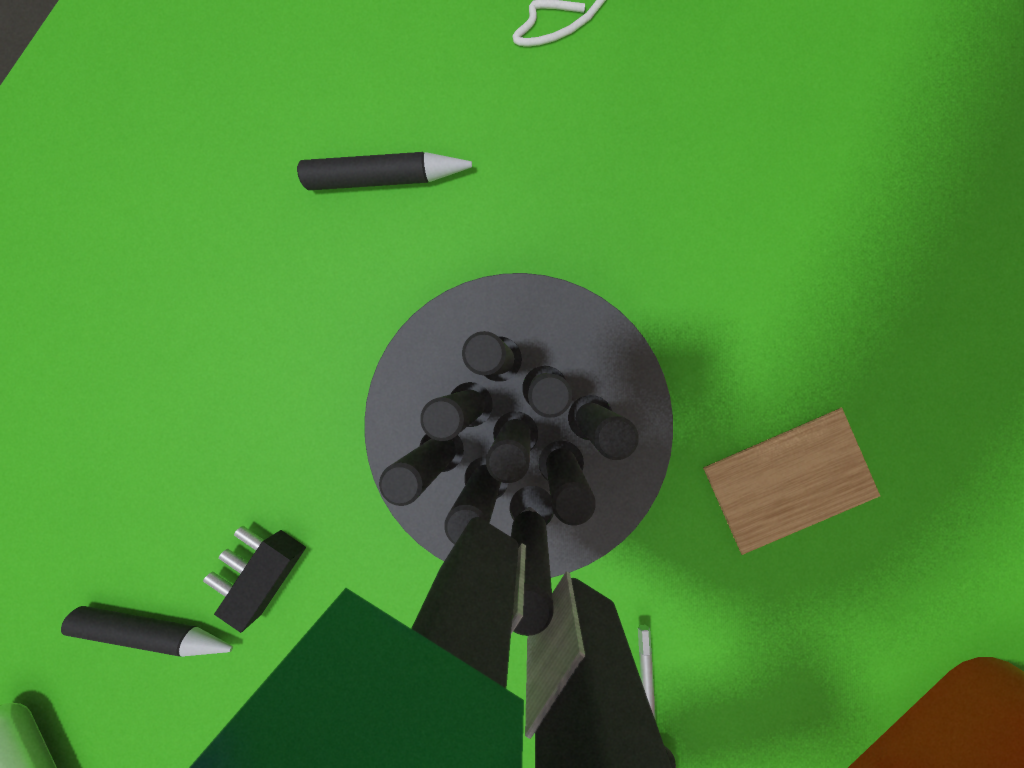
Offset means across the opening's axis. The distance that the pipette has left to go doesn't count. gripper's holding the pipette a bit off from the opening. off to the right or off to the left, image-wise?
to the left

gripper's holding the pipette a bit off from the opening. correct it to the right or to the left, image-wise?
to the right

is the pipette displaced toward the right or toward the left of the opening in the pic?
toward the left
